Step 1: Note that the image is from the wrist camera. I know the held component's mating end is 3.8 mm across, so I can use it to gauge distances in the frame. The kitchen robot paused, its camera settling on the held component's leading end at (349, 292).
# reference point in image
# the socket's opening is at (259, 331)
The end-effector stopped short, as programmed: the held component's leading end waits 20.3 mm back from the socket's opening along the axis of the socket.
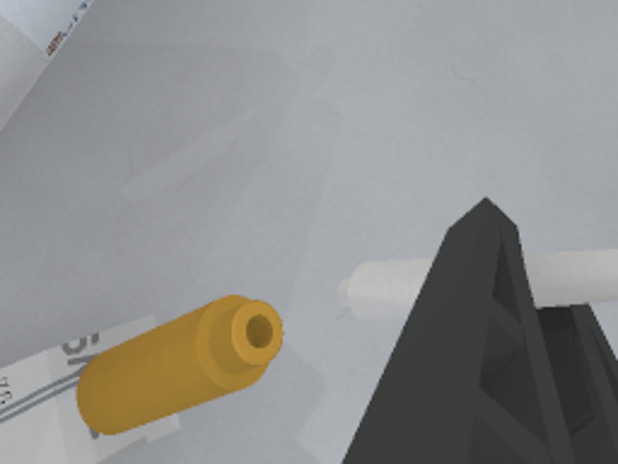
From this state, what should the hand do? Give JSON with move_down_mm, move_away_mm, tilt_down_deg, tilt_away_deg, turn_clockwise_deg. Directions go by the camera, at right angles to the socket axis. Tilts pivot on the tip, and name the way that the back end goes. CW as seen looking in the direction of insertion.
{"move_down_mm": 0.2, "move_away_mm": 1.2, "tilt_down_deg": -10, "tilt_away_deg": 8, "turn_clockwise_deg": 0}
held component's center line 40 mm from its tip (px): (596, 276)
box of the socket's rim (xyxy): [245, 314, 272, 348]
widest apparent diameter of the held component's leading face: 33 px
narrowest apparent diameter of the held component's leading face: 25 px
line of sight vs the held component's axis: 35.2 deg
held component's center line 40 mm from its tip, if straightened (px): (603, 188)
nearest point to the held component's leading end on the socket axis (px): (356, 291)
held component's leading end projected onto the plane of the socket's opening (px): (252, 332)
